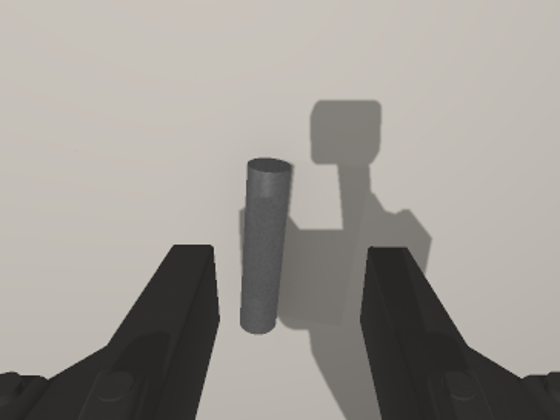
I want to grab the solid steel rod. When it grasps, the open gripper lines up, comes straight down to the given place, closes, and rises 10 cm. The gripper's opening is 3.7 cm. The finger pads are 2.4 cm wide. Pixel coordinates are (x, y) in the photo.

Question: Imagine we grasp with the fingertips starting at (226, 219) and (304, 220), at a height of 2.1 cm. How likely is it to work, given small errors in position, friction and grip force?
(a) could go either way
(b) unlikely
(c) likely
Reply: b
